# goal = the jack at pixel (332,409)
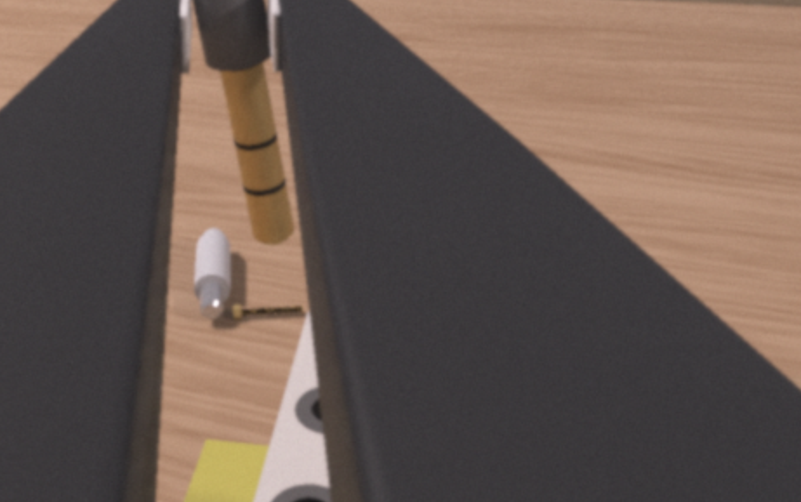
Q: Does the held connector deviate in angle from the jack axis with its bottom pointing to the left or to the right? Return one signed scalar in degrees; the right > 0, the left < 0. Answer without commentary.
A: +5
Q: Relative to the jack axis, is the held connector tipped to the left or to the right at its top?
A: left
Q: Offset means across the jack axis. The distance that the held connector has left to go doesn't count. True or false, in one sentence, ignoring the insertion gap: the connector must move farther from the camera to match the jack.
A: True, it must move farther from the camera.
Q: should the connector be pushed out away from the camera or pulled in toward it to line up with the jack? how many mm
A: pushed out away from the camera, 1.2 mm
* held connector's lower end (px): [274, 237]
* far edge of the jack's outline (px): [330, 395]
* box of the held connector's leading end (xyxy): [260, 229, 289, 245]
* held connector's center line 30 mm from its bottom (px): [239, 55]
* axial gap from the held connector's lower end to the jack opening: 33.0 mm
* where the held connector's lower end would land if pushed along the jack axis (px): [293, 416]
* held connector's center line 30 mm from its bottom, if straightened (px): [256, 53]
